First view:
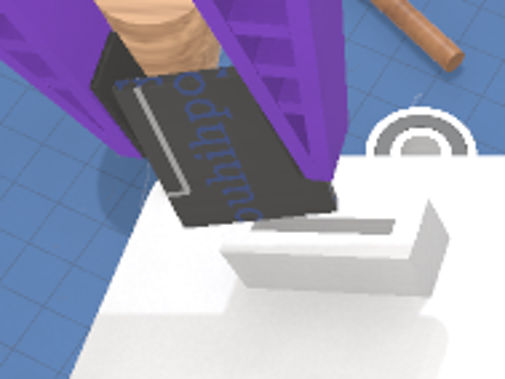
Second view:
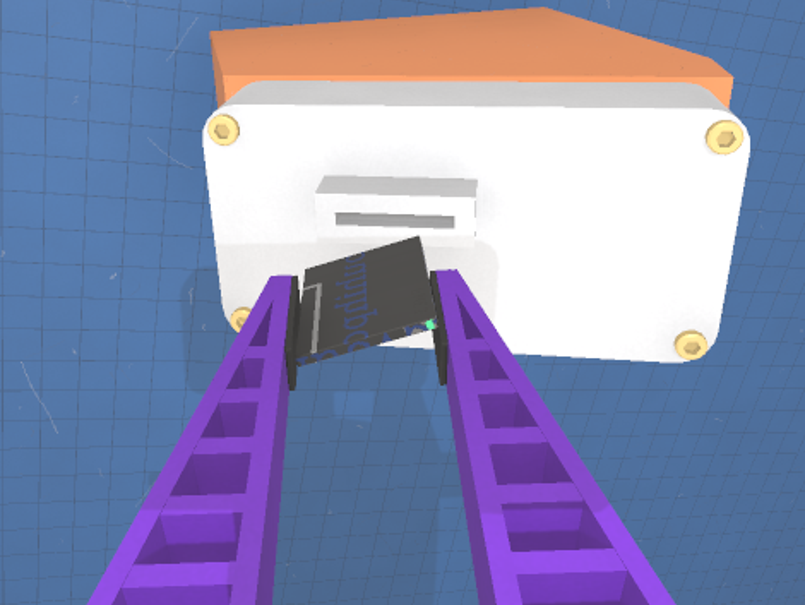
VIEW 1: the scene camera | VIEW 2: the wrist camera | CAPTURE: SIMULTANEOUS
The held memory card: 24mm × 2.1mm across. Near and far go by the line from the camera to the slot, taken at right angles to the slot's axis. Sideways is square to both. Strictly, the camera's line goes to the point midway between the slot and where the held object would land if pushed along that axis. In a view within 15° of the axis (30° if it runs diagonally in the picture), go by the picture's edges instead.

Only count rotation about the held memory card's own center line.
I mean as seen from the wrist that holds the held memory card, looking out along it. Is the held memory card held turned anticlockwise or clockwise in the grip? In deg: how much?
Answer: anticlockwise, 16°
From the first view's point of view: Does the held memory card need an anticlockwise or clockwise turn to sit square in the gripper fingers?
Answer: clockwise
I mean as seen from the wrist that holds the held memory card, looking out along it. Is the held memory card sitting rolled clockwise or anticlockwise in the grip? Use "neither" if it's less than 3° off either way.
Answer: anticlockwise
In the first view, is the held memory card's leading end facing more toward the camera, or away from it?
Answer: away
